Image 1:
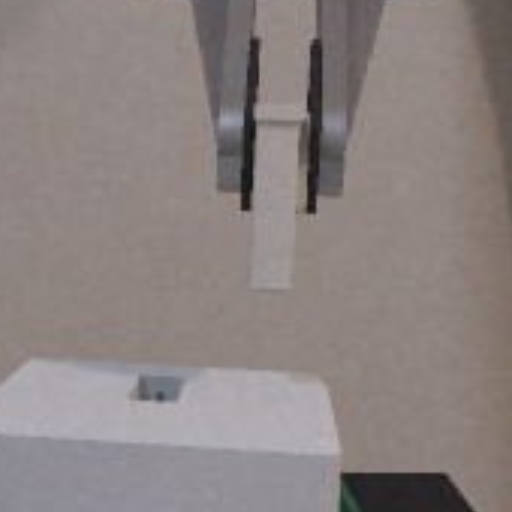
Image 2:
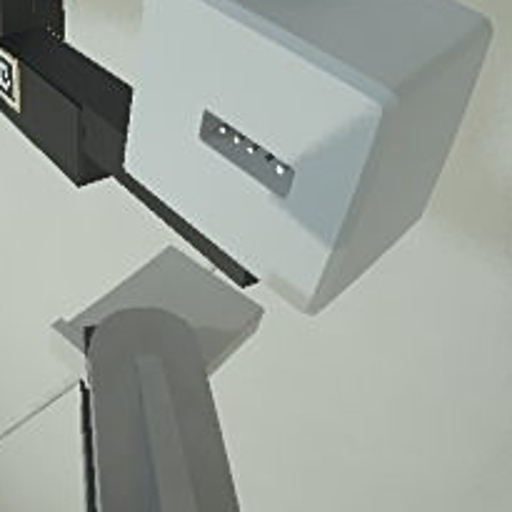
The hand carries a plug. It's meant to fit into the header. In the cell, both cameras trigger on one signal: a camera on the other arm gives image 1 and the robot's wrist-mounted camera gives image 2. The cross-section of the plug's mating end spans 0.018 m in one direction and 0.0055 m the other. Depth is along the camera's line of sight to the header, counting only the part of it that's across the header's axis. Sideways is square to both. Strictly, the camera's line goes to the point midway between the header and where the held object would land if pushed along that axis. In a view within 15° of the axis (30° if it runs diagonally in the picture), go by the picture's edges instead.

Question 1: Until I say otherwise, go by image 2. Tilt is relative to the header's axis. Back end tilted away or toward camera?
toward

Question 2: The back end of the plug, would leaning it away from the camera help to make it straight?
Yes

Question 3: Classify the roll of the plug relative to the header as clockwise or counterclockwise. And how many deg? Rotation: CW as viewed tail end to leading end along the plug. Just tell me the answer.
0 deg

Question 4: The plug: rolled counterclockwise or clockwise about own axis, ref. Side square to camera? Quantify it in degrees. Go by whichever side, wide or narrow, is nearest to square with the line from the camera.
counterclockwise, 21 deg

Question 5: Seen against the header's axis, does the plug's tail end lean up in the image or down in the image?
down
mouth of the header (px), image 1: [157, 388]
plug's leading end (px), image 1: [269, 292]
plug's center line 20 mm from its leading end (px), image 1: [276, 142]
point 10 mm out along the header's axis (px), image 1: [160, 311]
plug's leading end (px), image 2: [213, 286]
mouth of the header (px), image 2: [244, 153]
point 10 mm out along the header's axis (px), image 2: [199, 180]
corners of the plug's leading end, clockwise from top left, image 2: [170, 242], [266, 307], [257, 331], [165, 266]
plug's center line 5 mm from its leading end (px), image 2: [192, 305]
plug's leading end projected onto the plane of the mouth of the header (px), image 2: [266, 249]
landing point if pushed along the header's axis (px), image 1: [266, 383]

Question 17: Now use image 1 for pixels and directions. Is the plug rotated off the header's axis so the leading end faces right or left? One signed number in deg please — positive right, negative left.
-1
